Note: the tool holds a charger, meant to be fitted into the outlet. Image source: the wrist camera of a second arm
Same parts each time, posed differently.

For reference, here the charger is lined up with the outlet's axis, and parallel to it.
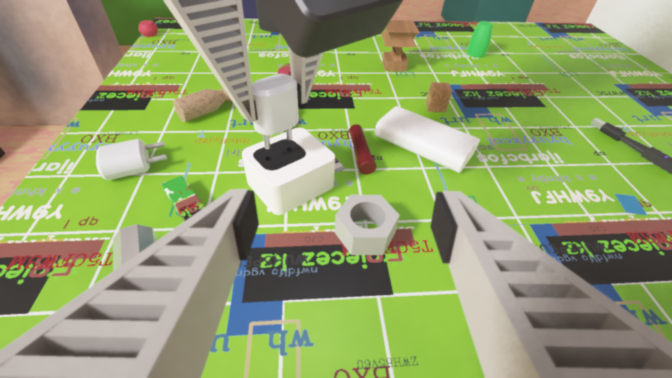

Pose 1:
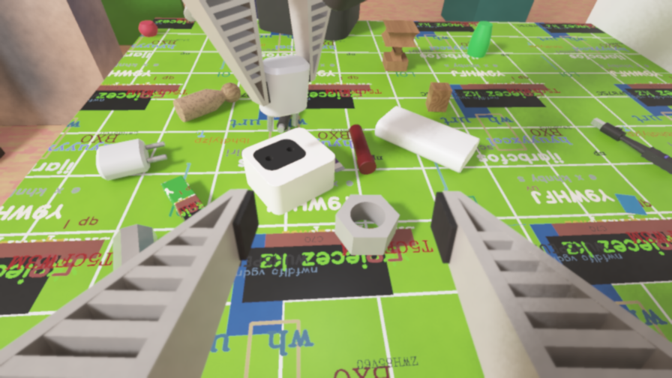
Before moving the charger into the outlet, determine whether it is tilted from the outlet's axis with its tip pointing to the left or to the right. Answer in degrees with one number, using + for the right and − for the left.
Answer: -5.3
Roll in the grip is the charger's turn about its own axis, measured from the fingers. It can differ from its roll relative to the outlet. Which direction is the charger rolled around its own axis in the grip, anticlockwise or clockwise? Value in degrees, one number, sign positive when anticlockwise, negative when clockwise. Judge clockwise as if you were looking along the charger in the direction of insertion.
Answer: -17.9
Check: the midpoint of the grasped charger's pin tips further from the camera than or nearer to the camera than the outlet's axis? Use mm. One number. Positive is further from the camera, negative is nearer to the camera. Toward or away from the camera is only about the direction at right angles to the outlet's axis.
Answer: -0.7
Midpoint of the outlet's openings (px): (279, 153)
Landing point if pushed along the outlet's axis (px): (285, 153)
